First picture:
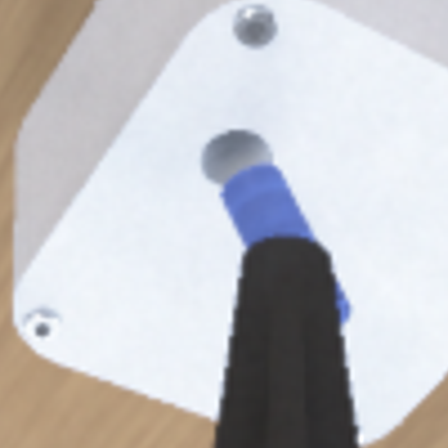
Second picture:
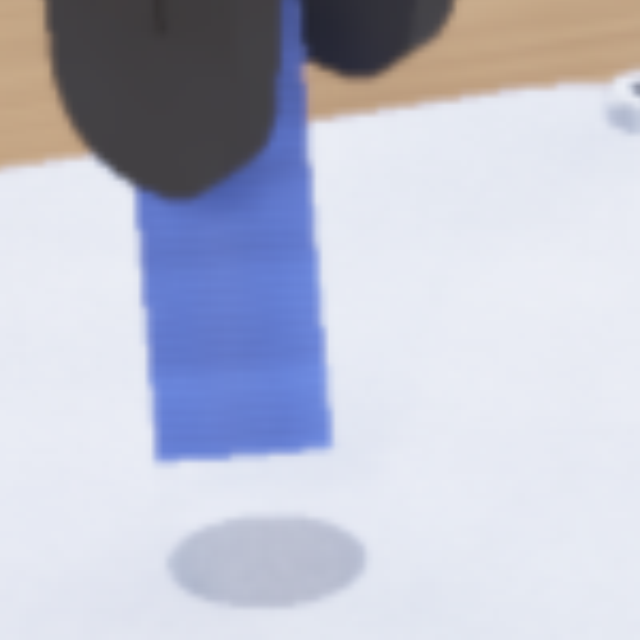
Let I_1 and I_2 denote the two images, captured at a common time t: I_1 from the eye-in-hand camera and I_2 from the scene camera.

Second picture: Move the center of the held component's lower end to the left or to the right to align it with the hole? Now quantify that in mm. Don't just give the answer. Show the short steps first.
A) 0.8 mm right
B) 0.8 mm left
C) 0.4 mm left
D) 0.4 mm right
Tip at (244, 455), hole at (267, 560)
Gap along the axis ≈ 4.5 mm
Pushed straight in, it lands at (248, 549)
Its miss has a component of 18.5 px to the left
Scale that way ≈ 23.78 px/mm
Offset = 18.5 / 23.78 = 0.8 mm
So: A

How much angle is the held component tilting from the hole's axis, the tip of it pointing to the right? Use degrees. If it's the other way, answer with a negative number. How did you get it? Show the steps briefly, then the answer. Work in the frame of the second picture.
Tip at (244, 455)
10 mm back along its center line: (225, 215)
If it were straight, that would be at (236, 236)
The difference has a component of 10.4 px to the left
At about 24.31 px/mm, that's 10.4 / 24.31 = 0.4 mm
Its rear end leans asin(0.4 / 10) = 2° that way, so its tip points to the right
So: 2

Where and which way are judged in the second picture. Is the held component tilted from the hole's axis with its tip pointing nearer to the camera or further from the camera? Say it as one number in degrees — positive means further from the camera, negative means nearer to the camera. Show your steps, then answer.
If it were straight, the held component would be seen about 63° from end-on
It's seen about 88° from end-on
Its rear end leans 88 - 63 = 25° further from the camera, so its tip points nearer to the camera
So: -25
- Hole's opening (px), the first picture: (236, 159)
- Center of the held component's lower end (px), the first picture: (251, 185)
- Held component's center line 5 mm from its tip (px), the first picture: (268, 219)
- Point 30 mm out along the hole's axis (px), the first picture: (262, 340)
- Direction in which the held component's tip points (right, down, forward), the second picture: [0.08, 1.00, 0.06]
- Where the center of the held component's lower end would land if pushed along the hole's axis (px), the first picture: (247, 161)
